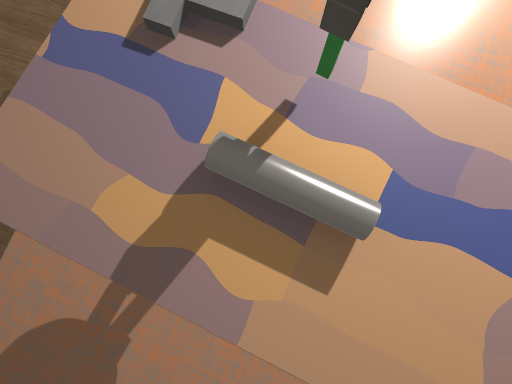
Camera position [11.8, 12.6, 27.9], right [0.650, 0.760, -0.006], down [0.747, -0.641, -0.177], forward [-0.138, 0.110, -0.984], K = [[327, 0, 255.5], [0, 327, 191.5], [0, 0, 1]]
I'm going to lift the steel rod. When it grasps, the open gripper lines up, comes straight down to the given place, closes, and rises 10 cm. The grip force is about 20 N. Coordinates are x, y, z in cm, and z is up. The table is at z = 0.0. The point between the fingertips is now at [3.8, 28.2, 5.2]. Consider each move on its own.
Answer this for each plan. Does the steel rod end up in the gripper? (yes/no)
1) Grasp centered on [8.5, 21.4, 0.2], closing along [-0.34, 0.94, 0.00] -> no
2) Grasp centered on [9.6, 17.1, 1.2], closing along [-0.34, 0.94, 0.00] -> yes
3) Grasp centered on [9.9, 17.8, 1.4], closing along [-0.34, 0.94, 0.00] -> yes
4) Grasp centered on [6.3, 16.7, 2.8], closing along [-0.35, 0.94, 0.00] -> no
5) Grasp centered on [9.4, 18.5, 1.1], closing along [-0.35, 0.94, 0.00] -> yes
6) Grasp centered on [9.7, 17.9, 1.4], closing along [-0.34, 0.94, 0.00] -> yes
